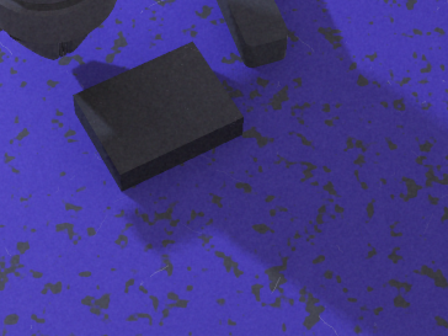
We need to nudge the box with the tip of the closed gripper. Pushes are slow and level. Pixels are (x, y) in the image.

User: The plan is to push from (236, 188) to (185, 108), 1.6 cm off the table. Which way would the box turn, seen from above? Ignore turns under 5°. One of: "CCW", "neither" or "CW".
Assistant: CCW
